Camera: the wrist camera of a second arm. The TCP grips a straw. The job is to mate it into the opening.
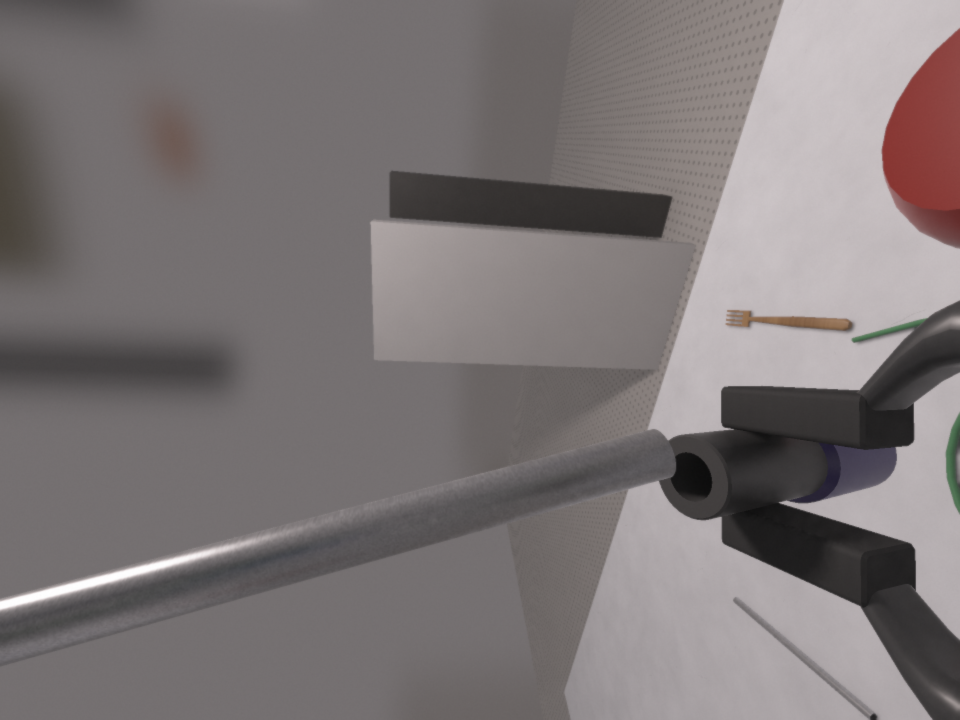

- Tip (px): (660, 453)
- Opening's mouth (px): (689, 476)
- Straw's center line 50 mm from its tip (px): (310, 547)
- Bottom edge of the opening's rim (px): (696, 501)
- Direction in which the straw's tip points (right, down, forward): [0.96, -0.21, 0.16]
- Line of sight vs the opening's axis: 39°
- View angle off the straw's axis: 62°
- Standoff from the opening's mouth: 17 mm
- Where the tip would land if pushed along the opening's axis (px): (732, 443)
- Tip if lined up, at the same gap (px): (619, 488)

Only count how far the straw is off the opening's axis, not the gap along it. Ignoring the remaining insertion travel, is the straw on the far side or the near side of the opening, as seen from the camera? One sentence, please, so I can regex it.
It is on the near side.

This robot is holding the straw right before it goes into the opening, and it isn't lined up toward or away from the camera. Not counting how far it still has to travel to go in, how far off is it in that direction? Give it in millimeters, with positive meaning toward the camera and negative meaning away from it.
+10 mm

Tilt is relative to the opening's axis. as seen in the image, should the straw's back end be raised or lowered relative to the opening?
it should be raised.

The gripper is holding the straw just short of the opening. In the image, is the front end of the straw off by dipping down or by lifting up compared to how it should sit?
up

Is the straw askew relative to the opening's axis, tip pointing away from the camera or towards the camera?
Towards

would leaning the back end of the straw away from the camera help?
no
